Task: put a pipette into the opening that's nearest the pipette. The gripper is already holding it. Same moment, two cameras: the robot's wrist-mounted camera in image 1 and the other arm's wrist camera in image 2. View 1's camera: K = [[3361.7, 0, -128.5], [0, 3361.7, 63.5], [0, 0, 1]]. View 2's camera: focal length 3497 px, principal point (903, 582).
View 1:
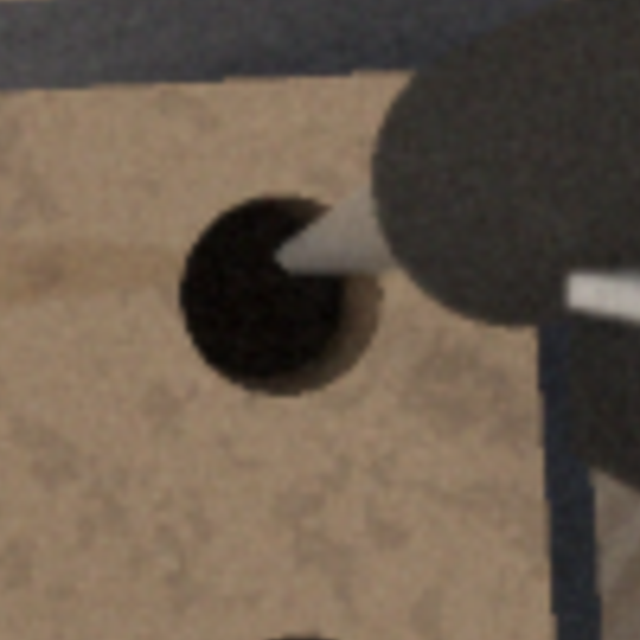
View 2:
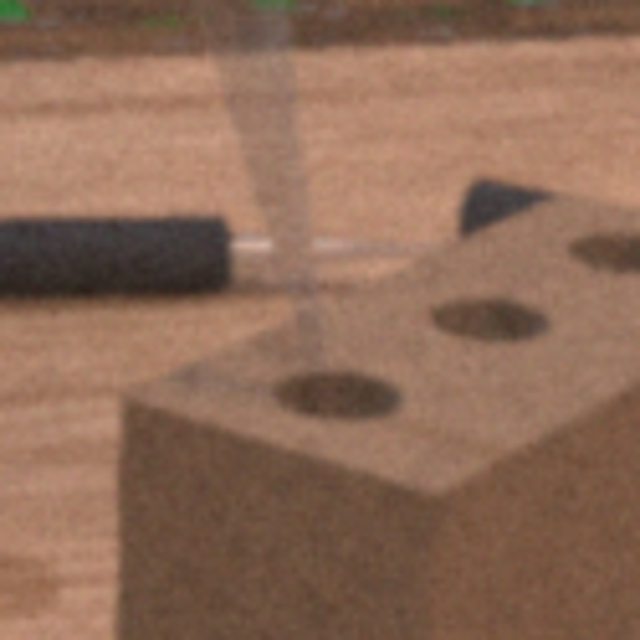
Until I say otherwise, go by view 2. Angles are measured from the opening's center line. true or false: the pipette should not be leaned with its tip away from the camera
false
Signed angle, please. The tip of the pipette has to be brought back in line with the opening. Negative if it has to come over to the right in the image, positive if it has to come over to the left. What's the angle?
14°
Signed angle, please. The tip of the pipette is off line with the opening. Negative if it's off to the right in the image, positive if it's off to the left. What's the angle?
-14°
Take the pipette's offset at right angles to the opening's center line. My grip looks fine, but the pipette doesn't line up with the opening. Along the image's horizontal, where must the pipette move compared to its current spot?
To the right of it.
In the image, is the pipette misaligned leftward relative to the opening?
Yes
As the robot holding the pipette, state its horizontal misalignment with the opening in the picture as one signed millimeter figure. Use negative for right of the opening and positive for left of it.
+2 mm
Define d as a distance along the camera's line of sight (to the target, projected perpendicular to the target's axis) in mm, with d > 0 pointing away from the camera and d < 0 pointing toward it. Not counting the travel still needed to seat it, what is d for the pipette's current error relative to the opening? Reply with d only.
-2
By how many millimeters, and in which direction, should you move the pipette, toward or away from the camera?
2 mm away from the camera
